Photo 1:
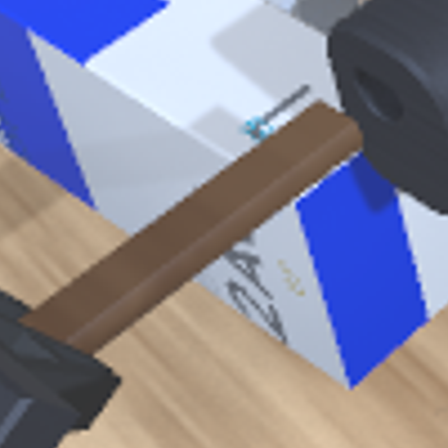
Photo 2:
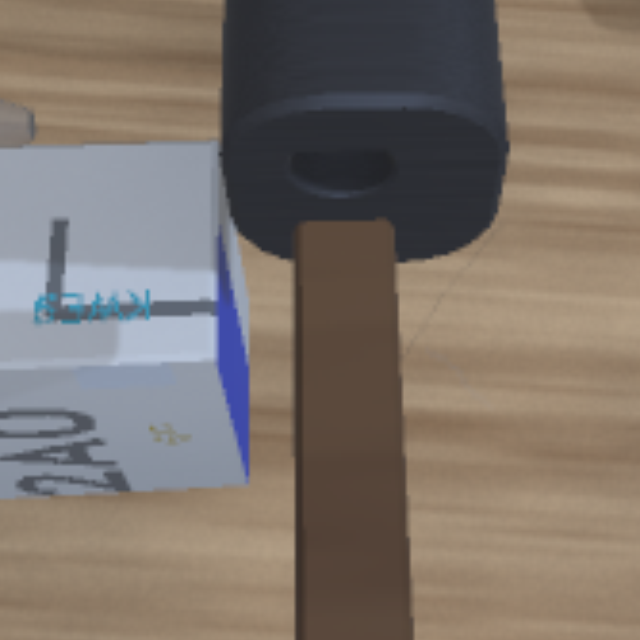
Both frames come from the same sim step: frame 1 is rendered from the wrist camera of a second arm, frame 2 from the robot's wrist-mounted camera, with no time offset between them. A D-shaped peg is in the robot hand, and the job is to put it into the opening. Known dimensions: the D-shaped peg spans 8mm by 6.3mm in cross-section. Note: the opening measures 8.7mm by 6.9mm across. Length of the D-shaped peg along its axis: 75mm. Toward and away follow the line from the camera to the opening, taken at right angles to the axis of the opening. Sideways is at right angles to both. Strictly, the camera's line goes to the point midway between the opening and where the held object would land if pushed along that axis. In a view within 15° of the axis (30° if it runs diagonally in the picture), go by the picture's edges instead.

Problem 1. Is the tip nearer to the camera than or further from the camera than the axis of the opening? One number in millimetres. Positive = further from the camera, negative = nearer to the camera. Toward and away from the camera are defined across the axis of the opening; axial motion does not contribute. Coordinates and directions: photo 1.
0.0

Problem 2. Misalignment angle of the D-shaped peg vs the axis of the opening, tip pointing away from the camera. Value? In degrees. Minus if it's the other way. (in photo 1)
0
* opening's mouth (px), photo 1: (377, 94)
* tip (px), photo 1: (340, 123)
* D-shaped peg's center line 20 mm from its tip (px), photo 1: (204, 225)
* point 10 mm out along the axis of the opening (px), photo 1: (314, 142)
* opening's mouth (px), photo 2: (342, 169)
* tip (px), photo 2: (344, 234)
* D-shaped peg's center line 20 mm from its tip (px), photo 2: (350, 478)
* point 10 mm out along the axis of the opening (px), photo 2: (344, 279)
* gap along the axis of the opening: 6.0 mm
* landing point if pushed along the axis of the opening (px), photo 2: (342, 169)
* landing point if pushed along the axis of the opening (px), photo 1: (378, 94)

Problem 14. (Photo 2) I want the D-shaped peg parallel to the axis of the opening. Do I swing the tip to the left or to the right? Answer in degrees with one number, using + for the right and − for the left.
0
